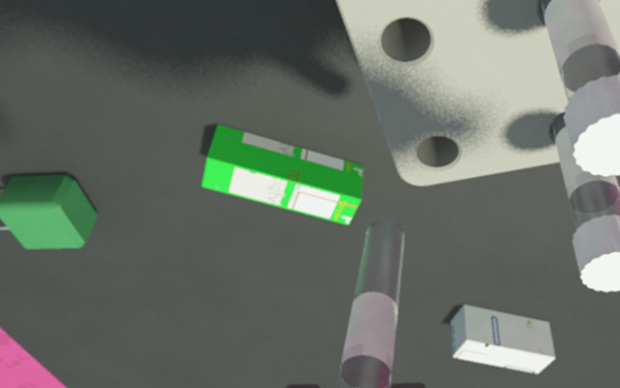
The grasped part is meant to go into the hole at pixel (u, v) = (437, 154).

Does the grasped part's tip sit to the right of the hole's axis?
no
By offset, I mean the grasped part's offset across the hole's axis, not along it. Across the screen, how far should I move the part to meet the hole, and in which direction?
13.8 mm to the right
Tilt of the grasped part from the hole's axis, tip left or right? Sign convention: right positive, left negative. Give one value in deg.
3
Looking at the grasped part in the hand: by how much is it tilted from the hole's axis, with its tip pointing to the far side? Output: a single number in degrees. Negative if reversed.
16
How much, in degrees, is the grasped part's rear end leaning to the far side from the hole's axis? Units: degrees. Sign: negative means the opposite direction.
-16
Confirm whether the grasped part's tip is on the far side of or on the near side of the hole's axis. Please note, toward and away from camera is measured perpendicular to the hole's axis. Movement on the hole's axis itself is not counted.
far side
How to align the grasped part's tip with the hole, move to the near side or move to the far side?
near side
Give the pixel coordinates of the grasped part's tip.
(387, 217)
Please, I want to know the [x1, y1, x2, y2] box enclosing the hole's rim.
[416, 138, 458, 169]
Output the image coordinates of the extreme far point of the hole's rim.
(436, 169)
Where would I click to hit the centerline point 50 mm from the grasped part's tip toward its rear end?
(370, 340)
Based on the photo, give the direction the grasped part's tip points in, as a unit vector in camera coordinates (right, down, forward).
[0.13, -0.55, 0.82]
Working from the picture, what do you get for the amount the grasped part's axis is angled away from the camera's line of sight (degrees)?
33°
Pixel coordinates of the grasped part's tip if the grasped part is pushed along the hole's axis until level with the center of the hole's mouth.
(388, 207)
